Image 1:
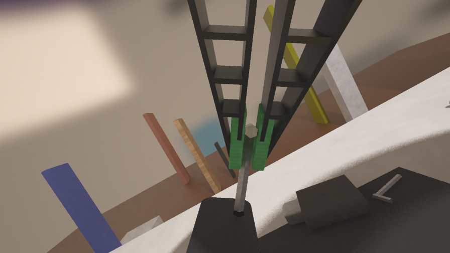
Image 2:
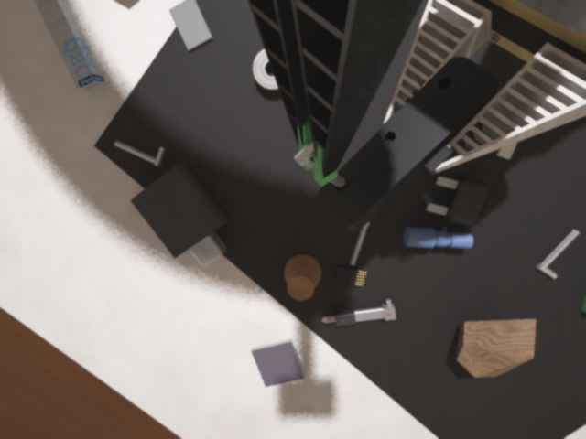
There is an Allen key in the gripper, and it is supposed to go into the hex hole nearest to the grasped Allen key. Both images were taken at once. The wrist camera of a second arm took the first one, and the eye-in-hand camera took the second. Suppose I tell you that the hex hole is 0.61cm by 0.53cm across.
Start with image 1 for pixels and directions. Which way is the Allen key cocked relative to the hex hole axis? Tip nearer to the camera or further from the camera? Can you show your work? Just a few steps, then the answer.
If it were straight, the Allen key would be seen about 59° from end-on
It's seen about 62° from end-on
Its tail end leans 62 - 59 = 3° further from the camera, so its tip points nearer to the camera
So: Nearer
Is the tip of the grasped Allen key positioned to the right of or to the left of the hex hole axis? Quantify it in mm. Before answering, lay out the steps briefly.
Tip at (238, 209), hex hole at (238, 213)
Gap along the axis ≈ 2.8 mm
Pushed straight in, it lands at (238, 214)
Its miss has a component of 0.4 px to the left
Scale that way ≈ 2.08 px/mm
Offset = 0.4 / 2.08 = 0.2 mm
So: 0.2 mm left
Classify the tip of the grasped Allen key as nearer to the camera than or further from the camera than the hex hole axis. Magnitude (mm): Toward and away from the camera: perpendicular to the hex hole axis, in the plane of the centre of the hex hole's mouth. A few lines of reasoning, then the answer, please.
Image 1: tip at (238, 209), hex hole at (238, 213)
Image 2: tip at (340, 182), hex hole at (340, 185)
Let g be the gap along the axis, d the offset away from image 1's camera, and s the offset to the right in image 1
s ≈ -0.2 mm
In image 1 it looks 1.7 mm out along the axis: 0.85 g + 0.53 d = 1.7
In image 2 it looks -1.2 mm across the axis (down is positive): 0.98 d - 0.22 s = -1.2
Solving: g = 2.8 mm, d = -1.3 mm
So: 1.3 mm nearer
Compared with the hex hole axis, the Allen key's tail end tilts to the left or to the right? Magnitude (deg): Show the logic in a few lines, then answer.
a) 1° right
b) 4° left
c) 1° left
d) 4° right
Tip at (238, 209)
30 mm back along its center line: (247, 148)
If it were straight, that would be at (242, 148)
The difference has a component of 5.0 px to the right
At about 2.19 px/mm, that's 5.0 / 2.19 = 2.3 mm
Its tail end leans asin(2.3 / 30) = 4° that way, so its tip points to the left
So: d
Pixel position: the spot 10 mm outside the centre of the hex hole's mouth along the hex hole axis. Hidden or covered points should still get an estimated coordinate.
(239, 194)
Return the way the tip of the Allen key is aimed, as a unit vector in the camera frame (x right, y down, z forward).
[-0.13, 0.99, 0.09]
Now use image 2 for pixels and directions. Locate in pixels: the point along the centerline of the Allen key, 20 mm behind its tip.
(323, 170)
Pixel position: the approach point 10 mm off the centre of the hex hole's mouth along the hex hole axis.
(333, 180)
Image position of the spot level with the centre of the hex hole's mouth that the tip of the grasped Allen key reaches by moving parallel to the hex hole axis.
(342, 184)
